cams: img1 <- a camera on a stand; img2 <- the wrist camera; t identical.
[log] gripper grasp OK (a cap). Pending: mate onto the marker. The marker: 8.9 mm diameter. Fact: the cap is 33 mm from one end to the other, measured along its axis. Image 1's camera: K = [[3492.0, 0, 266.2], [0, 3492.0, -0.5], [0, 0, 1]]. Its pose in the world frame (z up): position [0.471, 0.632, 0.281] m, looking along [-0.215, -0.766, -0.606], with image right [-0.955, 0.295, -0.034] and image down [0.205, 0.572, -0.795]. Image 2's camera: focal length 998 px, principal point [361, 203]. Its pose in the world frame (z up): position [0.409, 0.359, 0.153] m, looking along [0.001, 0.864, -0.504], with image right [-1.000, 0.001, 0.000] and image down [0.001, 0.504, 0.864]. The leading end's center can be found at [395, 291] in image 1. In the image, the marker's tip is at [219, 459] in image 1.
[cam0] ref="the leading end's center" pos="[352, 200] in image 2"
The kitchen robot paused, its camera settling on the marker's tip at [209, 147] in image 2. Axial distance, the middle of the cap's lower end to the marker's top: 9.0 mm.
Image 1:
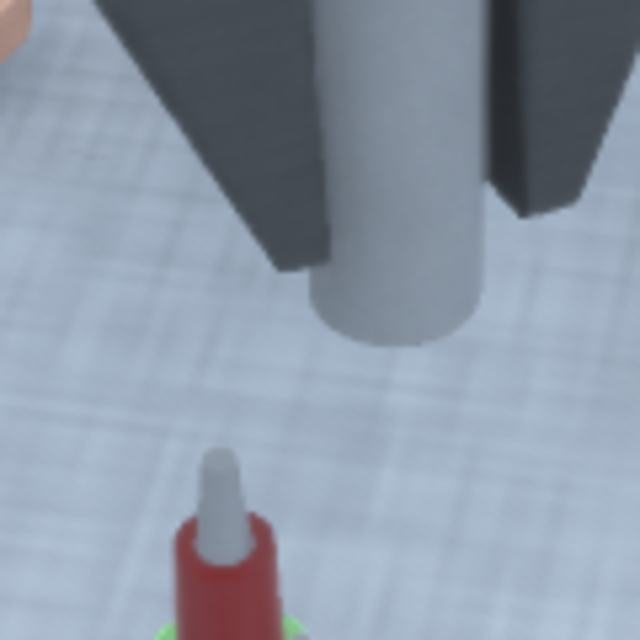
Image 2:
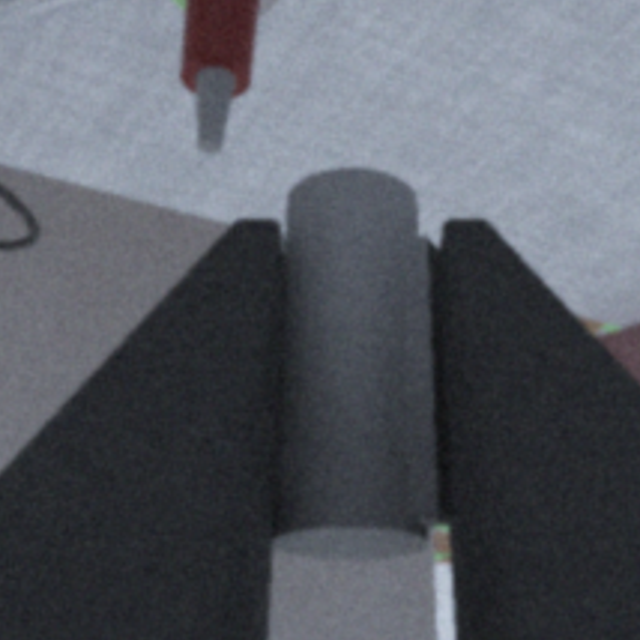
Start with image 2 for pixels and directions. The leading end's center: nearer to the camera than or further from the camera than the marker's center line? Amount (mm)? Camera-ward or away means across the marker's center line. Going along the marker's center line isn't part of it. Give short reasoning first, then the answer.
Image 2: leading end at [352, 200], marker at [209, 147]
Image 1: leading end at [395, 291], marker at [219, 459]
Let g be the gap along the axis, d the offset away from image 2's camera, and s the offset to the right in image 2
s ≈ 15.0 mm
In image 2 it looks 3.9 mm out along the axis: 0.84 g + 0.54 d - 0.04 s = 3.9
In image 1 it looks 11.8 mm out along the axis: 0.71 g - 0.7 d + 0.1 s = 11.8
Solving: g = 9.0 mm, d = -5.6 mm
So: nearer, 5.6 mm
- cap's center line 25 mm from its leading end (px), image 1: [391, 30]
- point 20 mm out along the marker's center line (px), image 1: [207, 260]
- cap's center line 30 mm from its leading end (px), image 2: [350, 506]
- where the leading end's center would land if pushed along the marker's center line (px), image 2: [352, 126]
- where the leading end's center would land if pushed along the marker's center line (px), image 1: [396, 378]
